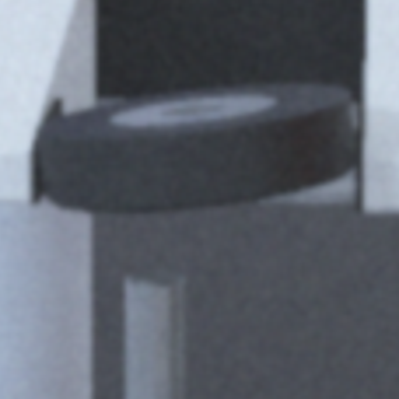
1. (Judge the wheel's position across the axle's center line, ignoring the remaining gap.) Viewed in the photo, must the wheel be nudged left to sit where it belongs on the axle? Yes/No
Yes
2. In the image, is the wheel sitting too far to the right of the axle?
Yes
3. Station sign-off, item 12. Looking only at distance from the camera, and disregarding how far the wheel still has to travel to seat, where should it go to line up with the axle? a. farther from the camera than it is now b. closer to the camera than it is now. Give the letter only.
b
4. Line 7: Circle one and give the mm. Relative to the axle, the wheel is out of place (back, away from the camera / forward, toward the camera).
Back, away from the camera, 11 mm
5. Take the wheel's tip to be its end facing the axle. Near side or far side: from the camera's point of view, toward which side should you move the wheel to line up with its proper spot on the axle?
Near side
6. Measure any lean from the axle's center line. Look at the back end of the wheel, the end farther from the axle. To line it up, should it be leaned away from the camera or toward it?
Toward it
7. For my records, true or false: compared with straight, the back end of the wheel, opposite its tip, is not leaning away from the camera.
False
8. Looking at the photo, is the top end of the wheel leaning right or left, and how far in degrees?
Left, 6.9°
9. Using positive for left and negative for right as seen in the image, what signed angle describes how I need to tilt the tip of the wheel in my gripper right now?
6.9°
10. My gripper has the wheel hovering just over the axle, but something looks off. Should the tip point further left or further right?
Further left.
